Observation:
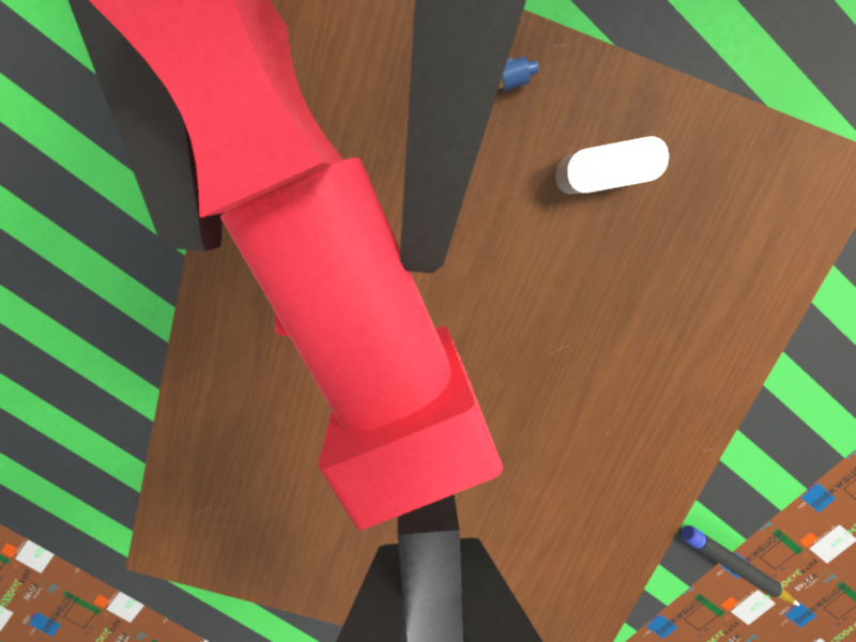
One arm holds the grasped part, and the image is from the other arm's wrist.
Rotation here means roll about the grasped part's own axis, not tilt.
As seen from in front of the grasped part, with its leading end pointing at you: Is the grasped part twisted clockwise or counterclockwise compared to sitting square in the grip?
Clockwise
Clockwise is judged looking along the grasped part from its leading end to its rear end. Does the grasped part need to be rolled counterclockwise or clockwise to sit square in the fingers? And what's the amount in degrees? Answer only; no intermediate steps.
8° counterclockwise
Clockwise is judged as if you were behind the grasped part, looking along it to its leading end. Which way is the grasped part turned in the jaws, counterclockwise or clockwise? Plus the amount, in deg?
8° counterclockwise
